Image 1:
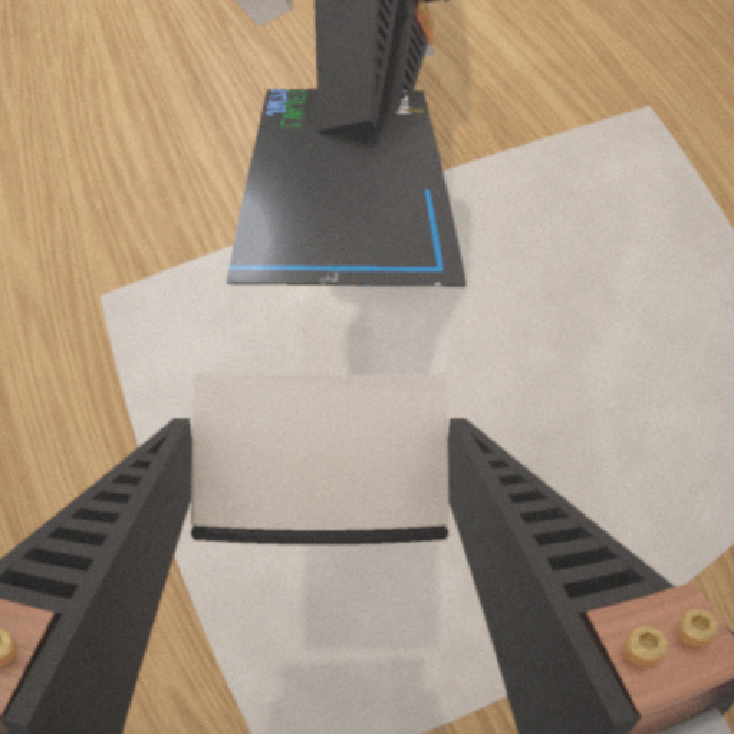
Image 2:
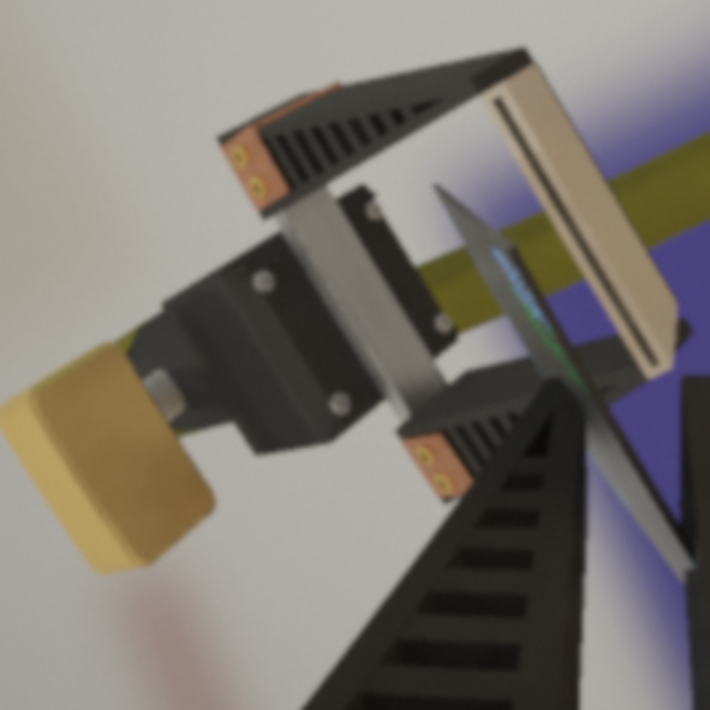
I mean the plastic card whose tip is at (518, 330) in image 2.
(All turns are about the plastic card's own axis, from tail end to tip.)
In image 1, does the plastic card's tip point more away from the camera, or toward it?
toward
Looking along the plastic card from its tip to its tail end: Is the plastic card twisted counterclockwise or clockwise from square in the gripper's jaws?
clockwise
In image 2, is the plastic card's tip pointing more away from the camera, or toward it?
away
